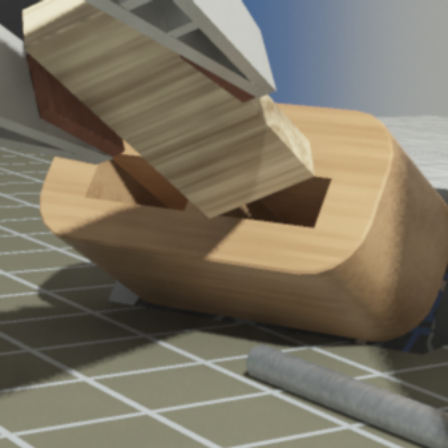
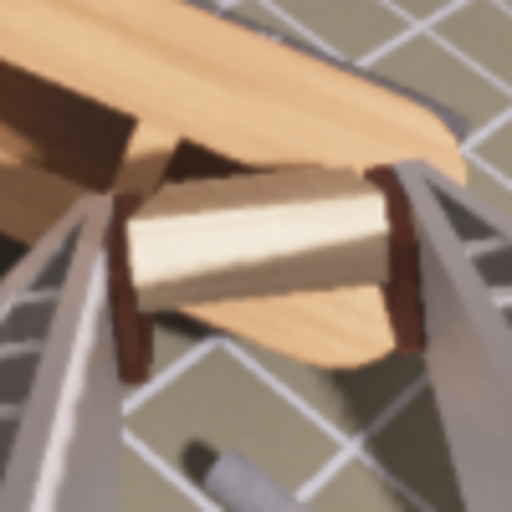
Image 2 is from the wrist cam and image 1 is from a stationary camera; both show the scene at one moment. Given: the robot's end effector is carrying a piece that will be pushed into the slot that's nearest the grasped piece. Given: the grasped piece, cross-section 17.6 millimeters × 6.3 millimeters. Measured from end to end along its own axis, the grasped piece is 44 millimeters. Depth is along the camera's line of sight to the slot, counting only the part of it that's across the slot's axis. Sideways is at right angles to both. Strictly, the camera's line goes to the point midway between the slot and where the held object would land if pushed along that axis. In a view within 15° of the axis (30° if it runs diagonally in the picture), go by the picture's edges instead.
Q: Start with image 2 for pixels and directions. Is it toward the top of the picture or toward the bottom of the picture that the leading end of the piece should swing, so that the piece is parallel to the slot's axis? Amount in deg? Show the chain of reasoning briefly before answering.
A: Leading end at (259, 208)
30 mm back along its center line: (259, 235)
If it were straight, that would be at (265, 248)
The difference has a component of 12.7 px toward the top of the picture
At about 12.98 px/mm, that's 12.7 / 12.98 = 1.0 mm
Its rear end leans asin(1.0 / 30) = 2° that way, so its leading end points toward the bottom of the picture
So: 2 degrees up

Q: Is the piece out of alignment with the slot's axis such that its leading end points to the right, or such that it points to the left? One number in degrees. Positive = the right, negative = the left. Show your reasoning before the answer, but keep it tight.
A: Leading end at (259, 208)
30 mm back along its center line: (259, 235)
If it were straight, that would be at (265, 248)
The difference has a component of 5.5 px to the left
At about 13.03 px/mm, that's 5.5 / 13.03 = 0.4 mm
Its rear end leans asin(0.4 / 30) = 1° that way, so its leading end points to the right
So: 1

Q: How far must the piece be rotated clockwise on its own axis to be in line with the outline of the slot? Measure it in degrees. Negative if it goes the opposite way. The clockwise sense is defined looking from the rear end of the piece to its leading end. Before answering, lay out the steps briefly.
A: Across its leading end, its midline runs from (167, 218) to (352, 197)
Matched to the slot, that would run from (174, 171) to (345, 245)
So it's rolled about 30° anticlockwise
So: 30

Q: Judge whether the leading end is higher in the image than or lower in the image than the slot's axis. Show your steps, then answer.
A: Leading end at (259, 208), slot at (255, 214)
Gap along the axis ≈ 3.0 mm
Pushed straight in, it lands at (259, 204)
Its miss has a component of 9.1 px toward the top of the picture
Scale that way ≈ 10.36 px/mm
Offset = 9.1 / 10.36 = 0.9 mm
So: higher

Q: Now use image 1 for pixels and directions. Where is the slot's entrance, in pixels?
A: (267, 196)

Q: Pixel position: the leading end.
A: (260, 181)

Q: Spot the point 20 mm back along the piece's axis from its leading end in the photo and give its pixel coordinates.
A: (188, 107)

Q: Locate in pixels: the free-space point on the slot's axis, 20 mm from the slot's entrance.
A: (199, 128)

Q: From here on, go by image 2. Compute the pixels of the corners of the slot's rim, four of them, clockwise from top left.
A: (179, 134), (366, 214), (332, 293), (144, 213)

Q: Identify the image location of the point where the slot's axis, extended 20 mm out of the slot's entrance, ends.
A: (258, 239)

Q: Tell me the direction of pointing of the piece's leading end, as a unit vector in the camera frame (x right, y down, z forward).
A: [-0.03, -0.01, 1.00]

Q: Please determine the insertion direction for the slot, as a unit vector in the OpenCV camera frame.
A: [-0.04, -0.04, 1.00]

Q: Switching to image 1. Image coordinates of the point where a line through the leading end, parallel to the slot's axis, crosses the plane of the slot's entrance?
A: (269, 190)

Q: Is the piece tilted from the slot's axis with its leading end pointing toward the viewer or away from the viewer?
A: toward

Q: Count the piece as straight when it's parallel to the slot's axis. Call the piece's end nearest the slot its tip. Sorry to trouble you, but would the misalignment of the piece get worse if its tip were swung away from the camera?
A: No
